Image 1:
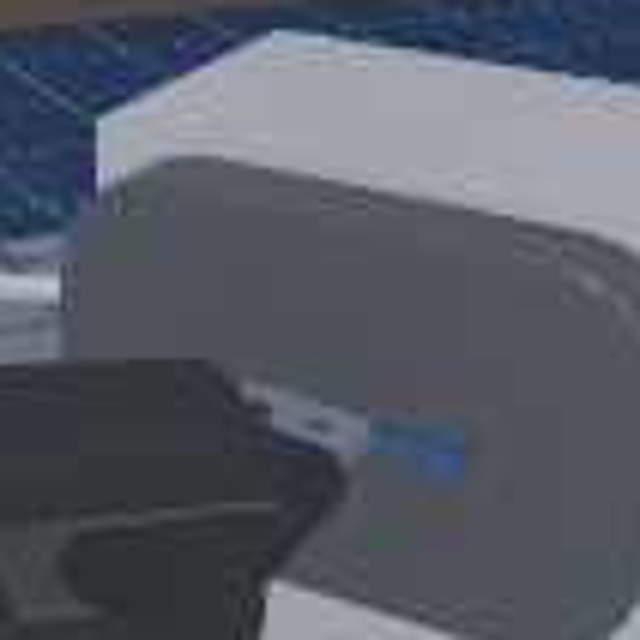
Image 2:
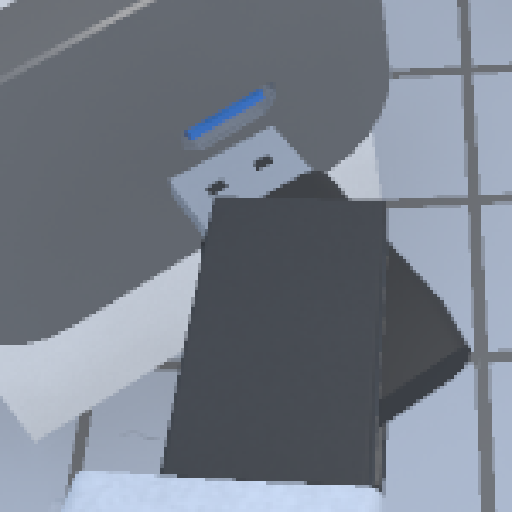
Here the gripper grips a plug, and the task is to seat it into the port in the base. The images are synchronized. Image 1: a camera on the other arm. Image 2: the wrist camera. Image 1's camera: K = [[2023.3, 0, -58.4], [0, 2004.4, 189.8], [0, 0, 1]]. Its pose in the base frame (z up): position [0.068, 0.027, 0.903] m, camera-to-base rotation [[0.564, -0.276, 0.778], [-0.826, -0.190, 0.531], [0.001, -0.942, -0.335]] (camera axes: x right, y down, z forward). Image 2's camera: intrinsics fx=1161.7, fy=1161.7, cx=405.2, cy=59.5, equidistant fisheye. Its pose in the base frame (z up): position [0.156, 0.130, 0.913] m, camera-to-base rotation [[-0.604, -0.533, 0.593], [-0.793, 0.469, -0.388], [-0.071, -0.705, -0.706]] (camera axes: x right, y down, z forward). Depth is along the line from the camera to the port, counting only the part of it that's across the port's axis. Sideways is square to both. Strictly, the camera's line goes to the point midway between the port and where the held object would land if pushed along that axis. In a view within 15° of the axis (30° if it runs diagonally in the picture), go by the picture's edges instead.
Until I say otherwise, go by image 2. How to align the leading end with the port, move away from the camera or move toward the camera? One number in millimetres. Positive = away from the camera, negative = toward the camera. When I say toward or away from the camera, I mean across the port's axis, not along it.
8

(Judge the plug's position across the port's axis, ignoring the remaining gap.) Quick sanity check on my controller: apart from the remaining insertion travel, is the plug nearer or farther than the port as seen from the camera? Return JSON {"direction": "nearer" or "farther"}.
{"direction": "nearer"}

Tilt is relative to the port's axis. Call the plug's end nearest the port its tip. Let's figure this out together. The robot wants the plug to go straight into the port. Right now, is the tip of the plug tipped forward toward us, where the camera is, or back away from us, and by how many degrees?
Forward toward us, 4 degrees.

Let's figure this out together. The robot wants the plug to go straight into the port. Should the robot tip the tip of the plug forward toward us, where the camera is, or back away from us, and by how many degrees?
Back away from us, 4 degrees.

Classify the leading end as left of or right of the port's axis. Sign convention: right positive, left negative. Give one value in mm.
-4

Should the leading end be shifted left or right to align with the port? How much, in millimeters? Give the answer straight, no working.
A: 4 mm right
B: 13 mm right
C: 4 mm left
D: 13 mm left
A
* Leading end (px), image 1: (307, 417)
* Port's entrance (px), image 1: (405, 450)
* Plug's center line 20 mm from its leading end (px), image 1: (215, 507)
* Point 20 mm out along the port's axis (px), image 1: (326, 527)
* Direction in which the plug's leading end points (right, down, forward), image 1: [0.57, -0.34, 0.75]
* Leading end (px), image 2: (222, 163)
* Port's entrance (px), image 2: (230, 119)
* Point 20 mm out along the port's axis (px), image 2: (318, 216)
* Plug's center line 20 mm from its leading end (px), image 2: (320, 281)
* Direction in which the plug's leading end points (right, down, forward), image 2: [-0.61, -0.58, 0.54]
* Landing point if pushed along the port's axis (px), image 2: (175, 109)
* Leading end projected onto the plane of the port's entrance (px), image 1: (352, 379)
